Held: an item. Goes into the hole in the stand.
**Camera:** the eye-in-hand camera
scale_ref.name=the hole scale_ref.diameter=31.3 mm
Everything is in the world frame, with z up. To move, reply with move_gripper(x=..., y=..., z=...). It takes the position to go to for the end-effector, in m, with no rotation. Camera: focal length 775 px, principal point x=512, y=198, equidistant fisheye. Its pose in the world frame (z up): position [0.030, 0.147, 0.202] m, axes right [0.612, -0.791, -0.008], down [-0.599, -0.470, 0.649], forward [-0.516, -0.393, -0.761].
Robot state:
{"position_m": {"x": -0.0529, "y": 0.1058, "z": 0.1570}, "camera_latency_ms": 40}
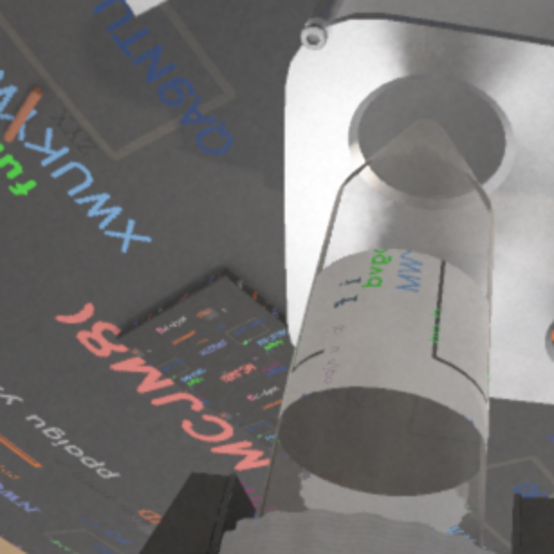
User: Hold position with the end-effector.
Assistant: move_gripper(x=-0.0529, y=0.1058, z=0.1570)

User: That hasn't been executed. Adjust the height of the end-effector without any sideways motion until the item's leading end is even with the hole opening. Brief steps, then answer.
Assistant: Now at {"x": -0.0529, "y": 0.1058, "z": 0.1570}
Move by {"x": 0.0000, "y": 0.0000, "z": -0.0023}
x: -0.0529 + 0.0000 = -0.0529
y: 0.1058 + 0.0000 = 0.1058
z: 0.1570 - 0.0023 = 0.1547
So: move_gripper(x=-0.0529, y=0.1058, z=0.1547)
